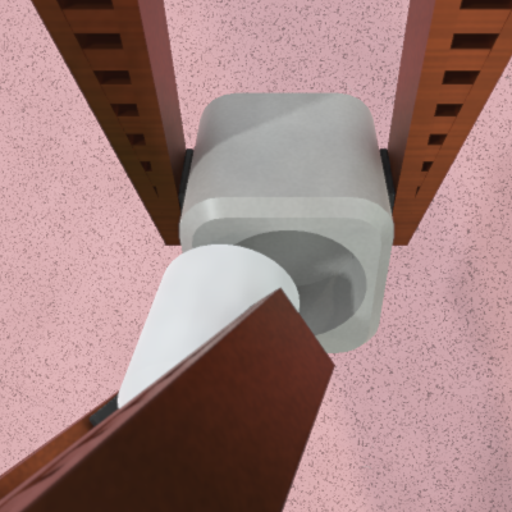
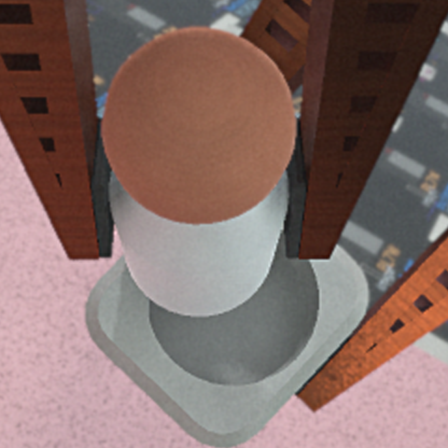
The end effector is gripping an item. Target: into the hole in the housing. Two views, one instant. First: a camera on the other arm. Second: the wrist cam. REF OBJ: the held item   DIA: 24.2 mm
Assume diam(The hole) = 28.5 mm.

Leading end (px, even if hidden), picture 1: (230,296)
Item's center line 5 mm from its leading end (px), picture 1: (225,317)

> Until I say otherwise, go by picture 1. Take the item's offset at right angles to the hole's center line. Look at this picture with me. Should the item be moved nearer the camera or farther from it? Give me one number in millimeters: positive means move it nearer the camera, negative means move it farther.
-2 mm
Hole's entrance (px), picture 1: (288,289)
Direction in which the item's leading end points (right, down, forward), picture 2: [0.01, 0.23, 0.97]
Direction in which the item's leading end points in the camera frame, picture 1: [0.10, -0.65, 0.75]
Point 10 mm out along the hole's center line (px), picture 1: (288,332)
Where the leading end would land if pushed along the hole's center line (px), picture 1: (232,281)
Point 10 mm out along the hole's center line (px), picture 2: (237,291)

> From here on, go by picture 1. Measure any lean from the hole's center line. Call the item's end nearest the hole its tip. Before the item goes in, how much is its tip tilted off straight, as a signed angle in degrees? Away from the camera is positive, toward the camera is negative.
+3°

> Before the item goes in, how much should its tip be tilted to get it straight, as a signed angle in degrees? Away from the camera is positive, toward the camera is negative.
-3°
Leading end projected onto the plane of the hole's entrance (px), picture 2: (198,248)
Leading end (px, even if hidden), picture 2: (199,244)

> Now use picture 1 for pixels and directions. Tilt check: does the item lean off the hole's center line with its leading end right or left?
Right

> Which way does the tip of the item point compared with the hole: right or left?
Right
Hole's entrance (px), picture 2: (233,298)
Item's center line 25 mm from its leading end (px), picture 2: (199,189)

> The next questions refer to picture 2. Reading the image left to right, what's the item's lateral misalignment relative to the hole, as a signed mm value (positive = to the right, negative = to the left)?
-6 mm

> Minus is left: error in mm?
-6 mm
